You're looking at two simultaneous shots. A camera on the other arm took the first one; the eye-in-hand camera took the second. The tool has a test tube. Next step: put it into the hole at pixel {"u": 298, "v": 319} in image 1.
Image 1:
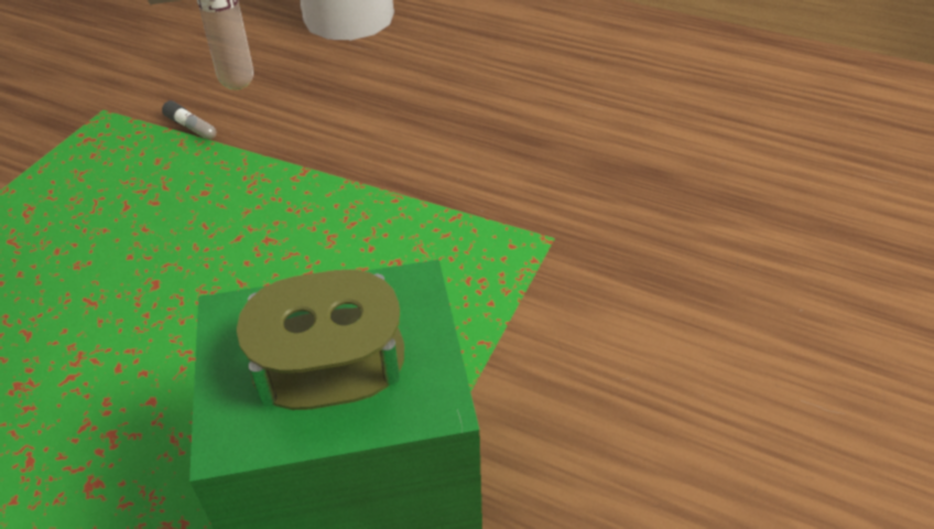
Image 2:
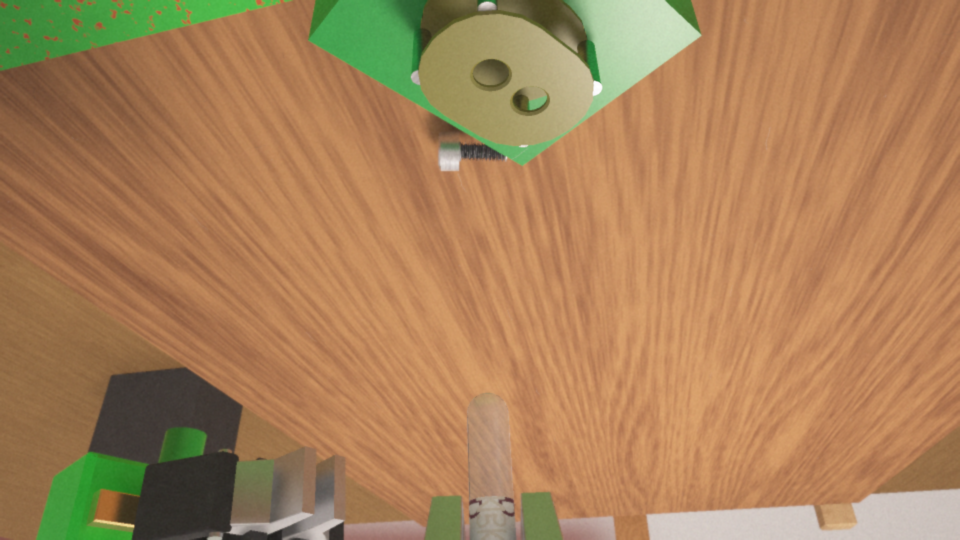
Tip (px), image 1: (238, 86)
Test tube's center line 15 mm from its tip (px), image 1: (223, 25)
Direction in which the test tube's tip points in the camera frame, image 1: [0.01, 0.71, 0.70]
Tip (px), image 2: (486, 394)
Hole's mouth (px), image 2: (491, 75)
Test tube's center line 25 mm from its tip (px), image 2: (492, 530)
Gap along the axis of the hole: 84.8 mm
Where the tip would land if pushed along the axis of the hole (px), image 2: (479, 88)
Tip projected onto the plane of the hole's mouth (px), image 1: (301, 332)
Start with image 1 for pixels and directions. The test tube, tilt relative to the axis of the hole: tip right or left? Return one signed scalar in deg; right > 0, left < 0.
-0.9
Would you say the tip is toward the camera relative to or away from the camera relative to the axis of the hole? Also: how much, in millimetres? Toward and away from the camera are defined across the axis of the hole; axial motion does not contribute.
Toward, 5.2 mm
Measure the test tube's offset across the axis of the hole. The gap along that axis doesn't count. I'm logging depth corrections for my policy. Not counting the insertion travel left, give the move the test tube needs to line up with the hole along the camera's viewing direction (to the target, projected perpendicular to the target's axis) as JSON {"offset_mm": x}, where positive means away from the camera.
{"offset_mm": 5.2}
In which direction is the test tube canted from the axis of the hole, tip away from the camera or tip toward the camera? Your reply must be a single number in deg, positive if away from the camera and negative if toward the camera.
-0.6
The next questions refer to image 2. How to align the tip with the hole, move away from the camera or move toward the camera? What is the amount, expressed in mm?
Toward, 4.2 mm
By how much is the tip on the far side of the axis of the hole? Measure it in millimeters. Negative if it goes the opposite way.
4.2
